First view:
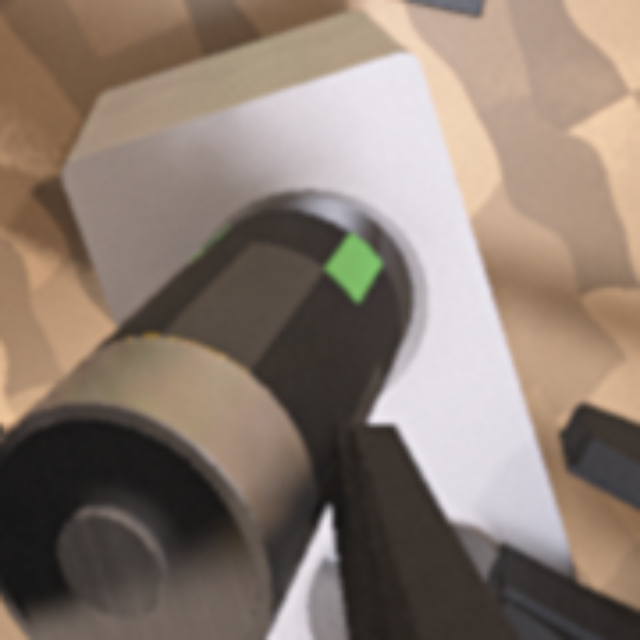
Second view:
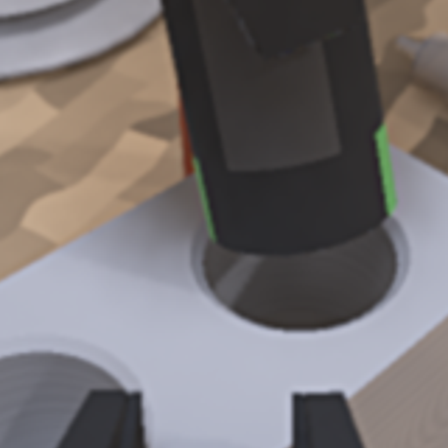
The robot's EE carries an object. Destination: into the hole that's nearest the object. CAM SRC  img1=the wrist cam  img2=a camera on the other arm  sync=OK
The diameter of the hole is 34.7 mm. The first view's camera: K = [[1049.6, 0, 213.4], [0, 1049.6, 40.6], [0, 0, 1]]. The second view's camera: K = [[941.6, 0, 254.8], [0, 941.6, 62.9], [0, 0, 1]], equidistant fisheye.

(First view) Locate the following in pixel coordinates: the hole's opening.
[307, 306]
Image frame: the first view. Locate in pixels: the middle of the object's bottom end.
[295, 312]
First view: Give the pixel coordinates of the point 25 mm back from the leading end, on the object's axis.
[239, 388]
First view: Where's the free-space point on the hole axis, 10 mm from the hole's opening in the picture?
[313, 334]
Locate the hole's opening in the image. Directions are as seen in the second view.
[300, 250]
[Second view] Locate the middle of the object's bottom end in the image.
[303, 214]
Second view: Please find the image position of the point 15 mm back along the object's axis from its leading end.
[288, 134]
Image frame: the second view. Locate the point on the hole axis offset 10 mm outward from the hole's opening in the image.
[300, 208]
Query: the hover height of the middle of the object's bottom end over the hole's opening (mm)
5.9 mm
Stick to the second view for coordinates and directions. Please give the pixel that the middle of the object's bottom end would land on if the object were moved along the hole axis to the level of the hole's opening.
[302, 239]
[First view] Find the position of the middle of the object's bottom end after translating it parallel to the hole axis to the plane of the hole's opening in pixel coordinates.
[292, 296]
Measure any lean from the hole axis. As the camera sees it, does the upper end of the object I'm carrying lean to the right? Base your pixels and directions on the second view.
No
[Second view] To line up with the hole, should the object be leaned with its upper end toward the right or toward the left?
Its upper end should be leaned toward the right.
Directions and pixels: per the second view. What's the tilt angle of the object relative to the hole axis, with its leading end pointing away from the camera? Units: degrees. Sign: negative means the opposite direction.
-19
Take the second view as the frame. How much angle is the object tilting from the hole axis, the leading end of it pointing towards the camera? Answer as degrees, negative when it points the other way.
19
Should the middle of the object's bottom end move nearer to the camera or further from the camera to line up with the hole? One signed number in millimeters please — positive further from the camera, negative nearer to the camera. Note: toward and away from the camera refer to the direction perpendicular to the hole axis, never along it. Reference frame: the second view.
-2.8
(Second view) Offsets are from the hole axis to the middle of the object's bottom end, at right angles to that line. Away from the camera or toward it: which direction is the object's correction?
Toward the camera.
